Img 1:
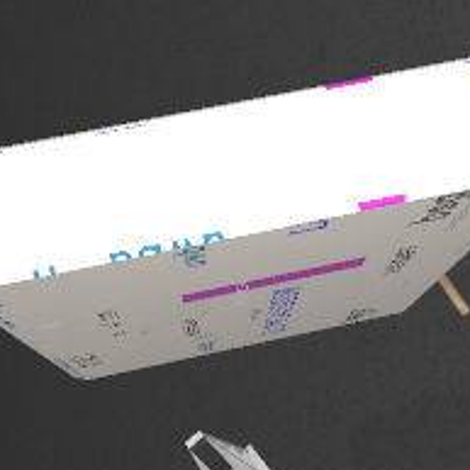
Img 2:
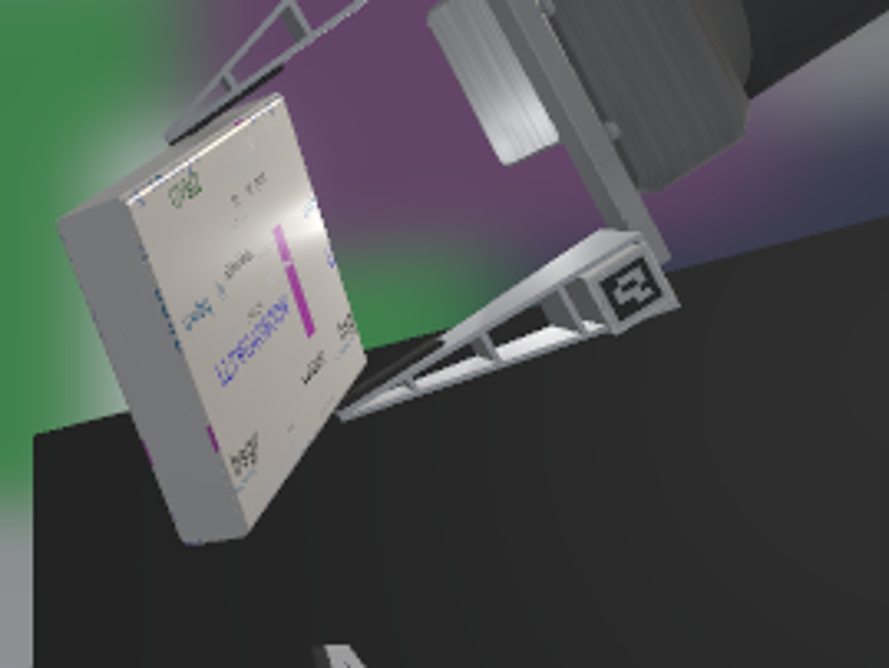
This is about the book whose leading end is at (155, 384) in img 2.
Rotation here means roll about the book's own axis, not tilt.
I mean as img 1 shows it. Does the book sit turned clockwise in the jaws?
no
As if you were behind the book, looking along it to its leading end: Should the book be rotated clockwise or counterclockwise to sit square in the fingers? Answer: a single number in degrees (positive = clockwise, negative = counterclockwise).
12.9
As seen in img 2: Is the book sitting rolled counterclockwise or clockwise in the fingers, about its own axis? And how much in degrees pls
12.9° clockwise
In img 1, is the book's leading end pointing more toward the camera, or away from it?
away
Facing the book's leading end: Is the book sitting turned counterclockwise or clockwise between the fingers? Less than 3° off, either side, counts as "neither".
clockwise
